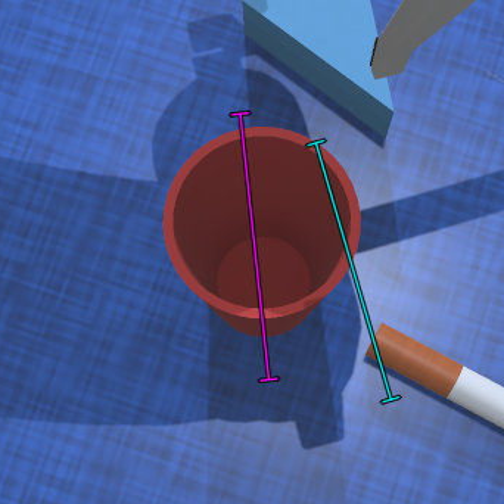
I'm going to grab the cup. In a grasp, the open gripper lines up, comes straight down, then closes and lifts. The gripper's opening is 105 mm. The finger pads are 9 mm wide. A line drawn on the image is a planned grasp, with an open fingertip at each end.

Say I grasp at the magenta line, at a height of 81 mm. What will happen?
It's held firmly, and lifts cleanly.
